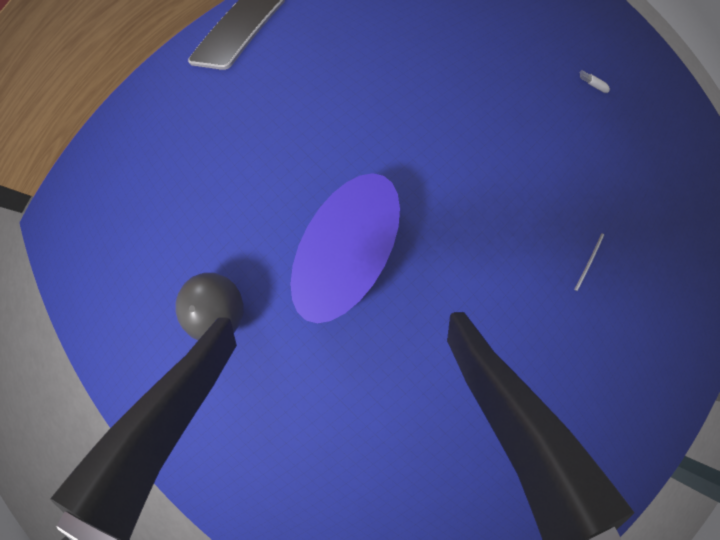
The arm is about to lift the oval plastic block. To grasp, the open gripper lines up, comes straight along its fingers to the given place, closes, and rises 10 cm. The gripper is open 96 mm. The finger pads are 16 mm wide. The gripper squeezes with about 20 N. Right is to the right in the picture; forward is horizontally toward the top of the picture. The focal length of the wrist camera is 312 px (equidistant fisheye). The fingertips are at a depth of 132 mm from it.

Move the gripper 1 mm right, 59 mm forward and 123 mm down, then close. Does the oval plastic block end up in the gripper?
Yes

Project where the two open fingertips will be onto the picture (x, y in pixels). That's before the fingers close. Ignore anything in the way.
(294, 245) and (407, 242)

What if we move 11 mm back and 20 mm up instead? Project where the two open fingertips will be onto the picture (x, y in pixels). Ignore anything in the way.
(216, 365) and (461, 362)

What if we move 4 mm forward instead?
(233, 324) and (448, 319)

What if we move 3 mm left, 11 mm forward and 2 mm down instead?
(229, 309) and (441, 304)

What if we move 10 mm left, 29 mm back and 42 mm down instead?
(247, 371) and (409, 370)
